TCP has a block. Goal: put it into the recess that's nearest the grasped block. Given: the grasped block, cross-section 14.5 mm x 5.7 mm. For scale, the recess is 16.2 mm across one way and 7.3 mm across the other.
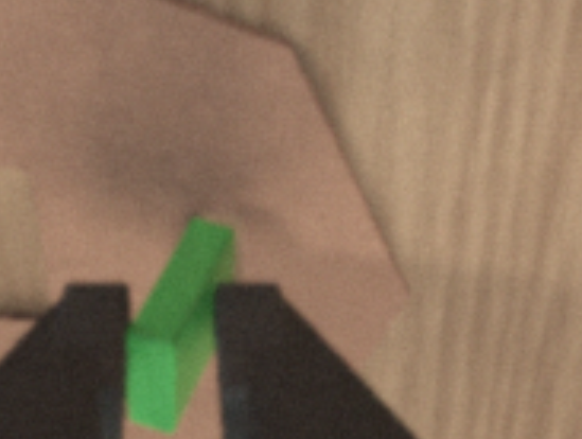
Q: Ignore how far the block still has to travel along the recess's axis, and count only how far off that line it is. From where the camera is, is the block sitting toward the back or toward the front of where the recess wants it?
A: front

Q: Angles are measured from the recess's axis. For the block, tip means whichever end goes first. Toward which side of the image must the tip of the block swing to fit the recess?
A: Left

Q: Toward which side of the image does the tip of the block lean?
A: Right

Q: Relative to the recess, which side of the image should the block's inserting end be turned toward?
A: Left
